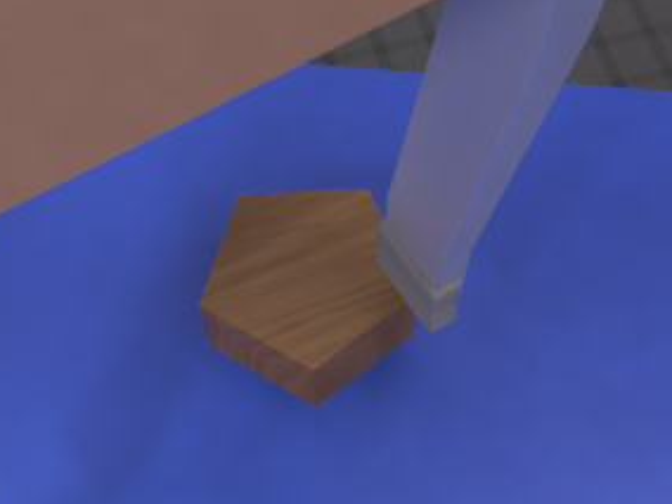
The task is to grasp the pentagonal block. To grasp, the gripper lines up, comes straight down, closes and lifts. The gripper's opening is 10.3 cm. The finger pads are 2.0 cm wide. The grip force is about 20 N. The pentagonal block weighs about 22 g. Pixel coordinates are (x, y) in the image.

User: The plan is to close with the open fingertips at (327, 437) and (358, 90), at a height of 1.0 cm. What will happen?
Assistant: It's held firmly, and lifts cleanly.
